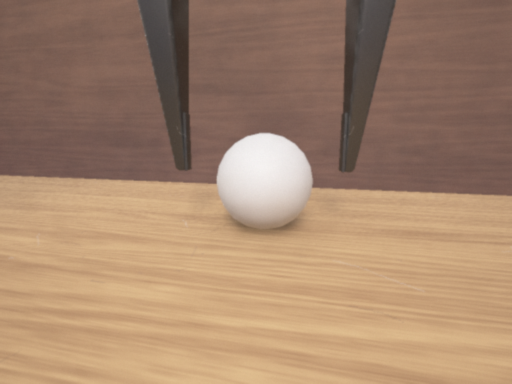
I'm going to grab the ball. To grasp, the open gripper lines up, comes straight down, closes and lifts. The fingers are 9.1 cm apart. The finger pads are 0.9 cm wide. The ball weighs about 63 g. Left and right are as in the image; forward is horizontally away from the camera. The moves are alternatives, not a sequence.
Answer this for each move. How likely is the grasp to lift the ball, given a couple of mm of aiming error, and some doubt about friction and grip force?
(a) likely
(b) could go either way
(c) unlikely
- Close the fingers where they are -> a
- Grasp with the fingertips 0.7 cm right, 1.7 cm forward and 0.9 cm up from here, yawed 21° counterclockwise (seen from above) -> b
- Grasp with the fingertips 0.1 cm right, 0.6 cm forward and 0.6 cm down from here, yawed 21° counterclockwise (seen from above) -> a
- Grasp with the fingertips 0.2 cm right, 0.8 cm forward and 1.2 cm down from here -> a
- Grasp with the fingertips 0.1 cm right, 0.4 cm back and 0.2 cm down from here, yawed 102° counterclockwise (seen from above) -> a
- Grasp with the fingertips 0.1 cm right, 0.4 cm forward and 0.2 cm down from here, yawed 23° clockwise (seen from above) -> a
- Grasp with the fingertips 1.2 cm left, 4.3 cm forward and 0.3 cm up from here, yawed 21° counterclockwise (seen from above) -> c
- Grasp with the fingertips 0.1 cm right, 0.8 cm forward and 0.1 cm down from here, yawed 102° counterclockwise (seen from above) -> a
